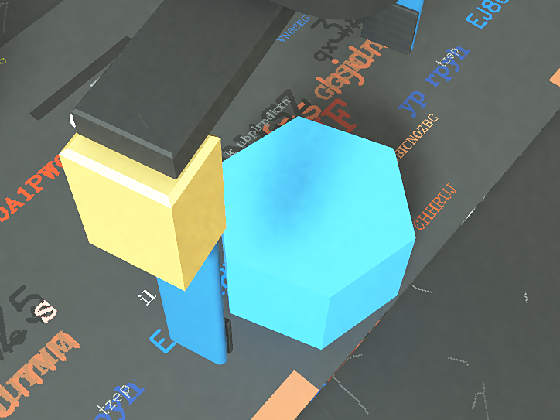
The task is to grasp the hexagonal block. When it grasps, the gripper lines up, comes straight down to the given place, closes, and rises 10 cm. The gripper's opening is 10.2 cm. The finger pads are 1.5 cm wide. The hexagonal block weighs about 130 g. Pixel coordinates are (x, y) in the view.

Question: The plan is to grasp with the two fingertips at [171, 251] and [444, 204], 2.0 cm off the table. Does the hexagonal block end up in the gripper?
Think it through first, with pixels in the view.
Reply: Way in: clear.
The fingers overlap it by 2.4 cm from their tips.
Width at the pads: 6.3 cm
Once gripped, the pads press on it about 5° from head-on.
Weight: about 130 g
Center of mass: [309, 232], 0.3 cm horizontally from the middle of where it's gripped
The pads can hold that.
Answer: Yes.
